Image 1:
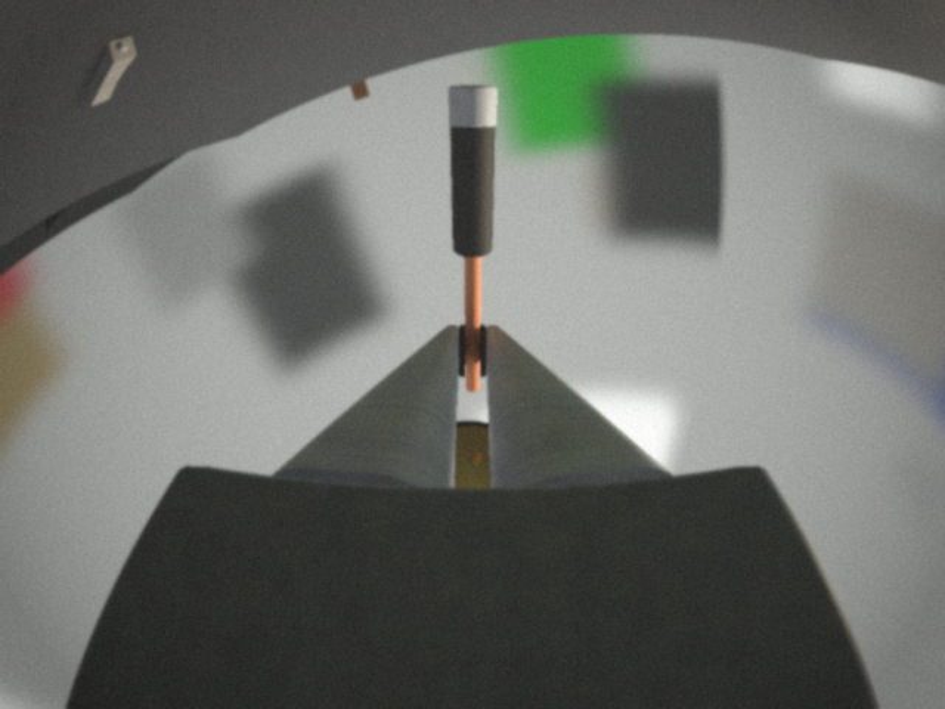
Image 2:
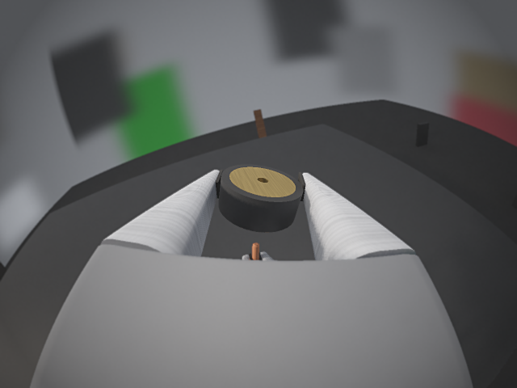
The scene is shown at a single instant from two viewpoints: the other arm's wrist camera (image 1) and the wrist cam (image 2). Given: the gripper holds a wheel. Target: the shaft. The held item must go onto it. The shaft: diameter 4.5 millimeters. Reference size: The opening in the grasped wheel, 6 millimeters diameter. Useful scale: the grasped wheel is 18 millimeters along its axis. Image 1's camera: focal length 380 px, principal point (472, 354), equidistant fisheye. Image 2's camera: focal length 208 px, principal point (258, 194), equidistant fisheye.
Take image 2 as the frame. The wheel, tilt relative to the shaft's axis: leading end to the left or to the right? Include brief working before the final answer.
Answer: Leading end at (256, 208)
10 mm back along its center line: (260, 193)
If it were straight, that would be at (257, 192)
The difference has a component of 3.0 px to the right
At about 1.88 px/mm, that's 3.0 / 1.88 = 1.6 mm
Its back end leans asin(1.6 / 10) = 9° that way, so its leading end points to the left
Answer: left
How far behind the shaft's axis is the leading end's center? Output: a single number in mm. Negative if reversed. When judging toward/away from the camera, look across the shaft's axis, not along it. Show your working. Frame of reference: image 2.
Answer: Image 2: leading end at (256, 208), shaft at (256, 244)
Image 1: leading end at (476, 458), shaft at (472, 389)
Let g be the gap along the axis, d the offset away from image 2's camera, and s the offset to the right in image 2
s ≈ 0.1 mm
In image 2 it looks 19.5 mm out along the axis: 0.75 g + 0.67 d = 19.5
In image 1 it looks 27.0 mm out along the axis: 0.72 g - 0.67 d + 0.2 s = 27.0
Solving: g = 31.6 mm, d = -6.3 mm
Answer: -6.3
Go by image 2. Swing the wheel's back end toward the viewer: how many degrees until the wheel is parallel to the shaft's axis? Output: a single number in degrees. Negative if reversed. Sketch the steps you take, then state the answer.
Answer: Leading end at (256, 208)
10 mm back along its center line: (260, 193)
If it were straight, that would be at (257, 192)
The difference has a component of 0.0 px away from the viewer
At about 0.87 px/mm, that's 0.0 / 0.87 = 0.0 mm
Its back end leans asin(0.0 / 10) = 0° that way
Answer: 0
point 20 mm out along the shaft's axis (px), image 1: (472, 427)
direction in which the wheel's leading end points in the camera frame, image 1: [0.15, -0.80, -0.59]
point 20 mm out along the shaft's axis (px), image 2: (256, 219)
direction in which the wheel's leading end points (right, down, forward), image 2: [-0.18, 0.87, 0.46]
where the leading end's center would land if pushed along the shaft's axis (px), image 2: (255, 250)
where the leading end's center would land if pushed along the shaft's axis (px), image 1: (477, 402)
